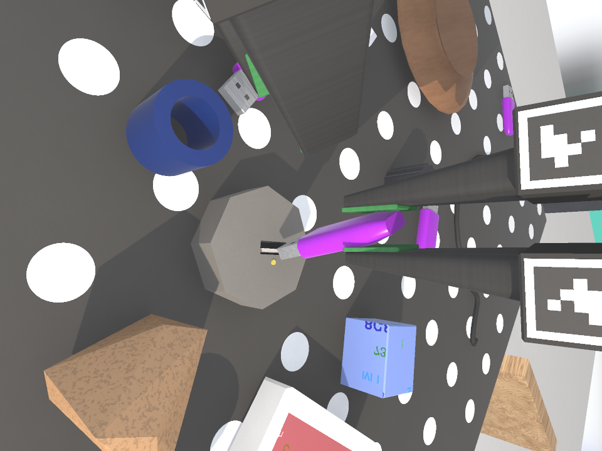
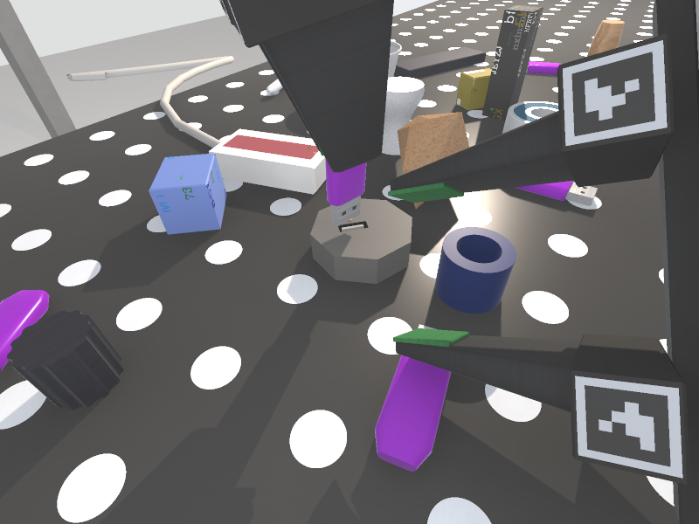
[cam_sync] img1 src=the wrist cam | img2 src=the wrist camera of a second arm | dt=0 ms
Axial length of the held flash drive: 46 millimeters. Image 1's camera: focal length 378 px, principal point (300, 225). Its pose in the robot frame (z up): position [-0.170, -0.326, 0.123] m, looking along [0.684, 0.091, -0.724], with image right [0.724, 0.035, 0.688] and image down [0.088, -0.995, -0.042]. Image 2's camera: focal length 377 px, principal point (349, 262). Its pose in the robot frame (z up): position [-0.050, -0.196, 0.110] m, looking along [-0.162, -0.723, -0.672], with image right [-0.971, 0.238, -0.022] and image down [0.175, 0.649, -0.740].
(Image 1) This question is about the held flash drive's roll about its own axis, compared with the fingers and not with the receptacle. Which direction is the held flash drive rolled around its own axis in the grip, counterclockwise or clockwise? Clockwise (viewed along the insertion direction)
Counterclockwise

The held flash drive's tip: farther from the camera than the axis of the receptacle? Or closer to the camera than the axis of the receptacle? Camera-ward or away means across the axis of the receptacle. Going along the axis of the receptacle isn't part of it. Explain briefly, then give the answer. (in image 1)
Image 1: tip at (289, 248), receptacle at (273, 248)
Image 2: tip at (345, 217), receptacle at (353, 226)
Let g be the gap along the axis, d the offset away from image 1's camera, and s the offset downward in image 1
s ≈ 0.1 mm
In image 1 it looks 5.8 mm out along the axis: 0.63 g + 0.77 d = 5.8
In image 2 it looks 3.8 mm out along the axis: 0.8 g - 0.17 d + 0.58 s = 3.8
Solving: g = 5.3 mm, d = 3.2 mm
Answer: Farther

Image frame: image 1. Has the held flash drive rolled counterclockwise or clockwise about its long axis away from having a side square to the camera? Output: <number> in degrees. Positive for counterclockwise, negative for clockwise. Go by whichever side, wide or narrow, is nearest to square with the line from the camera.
12

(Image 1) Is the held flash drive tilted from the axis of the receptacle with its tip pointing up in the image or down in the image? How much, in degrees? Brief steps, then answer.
Tip at (289, 248)
30 mm back along its center line: (352, 232)
If it were straight, that would be at (353, 248)
The difference has a component of 15.8 px up in the image
At about 3.2 px/mm, that's 15.8 / 3.2 = 4.9 mm
Its tail end leans asin(4.9 / 30) = 9° that way, so its tip points down in the image
Answer: Down, 9°

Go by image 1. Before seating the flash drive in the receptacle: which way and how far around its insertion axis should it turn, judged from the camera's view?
clockwise 25°

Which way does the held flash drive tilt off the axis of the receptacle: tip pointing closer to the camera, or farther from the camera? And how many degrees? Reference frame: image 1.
0°

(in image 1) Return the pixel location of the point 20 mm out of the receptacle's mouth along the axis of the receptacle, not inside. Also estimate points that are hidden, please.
(311, 248)

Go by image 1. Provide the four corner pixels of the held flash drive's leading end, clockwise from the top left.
(276, 248), (297, 237), (301, 248), (280, 260)

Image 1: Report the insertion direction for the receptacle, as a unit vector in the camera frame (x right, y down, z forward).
[-0.69, 0.04, 0.72]

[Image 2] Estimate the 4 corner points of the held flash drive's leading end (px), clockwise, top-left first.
(330, 220), (353, 208), (360, 214), (337, 226)

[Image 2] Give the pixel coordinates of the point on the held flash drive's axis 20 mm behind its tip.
(346, 179)

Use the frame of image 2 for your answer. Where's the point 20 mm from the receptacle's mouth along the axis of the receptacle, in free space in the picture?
(352, 185)

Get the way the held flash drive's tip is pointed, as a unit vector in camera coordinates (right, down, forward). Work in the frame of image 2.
[-0.02, 0.62, 0.78]

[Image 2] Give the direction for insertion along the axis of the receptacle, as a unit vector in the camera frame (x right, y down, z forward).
[0.02, 0.74, 0.67]

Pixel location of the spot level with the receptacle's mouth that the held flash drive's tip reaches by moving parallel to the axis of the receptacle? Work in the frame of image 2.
(346, 227)

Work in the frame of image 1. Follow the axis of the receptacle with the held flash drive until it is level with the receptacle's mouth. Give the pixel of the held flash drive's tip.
(280, 248)

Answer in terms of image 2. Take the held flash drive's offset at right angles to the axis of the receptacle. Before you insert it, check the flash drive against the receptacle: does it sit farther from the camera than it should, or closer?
Closer

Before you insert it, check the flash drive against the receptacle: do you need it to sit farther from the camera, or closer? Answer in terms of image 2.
Farther
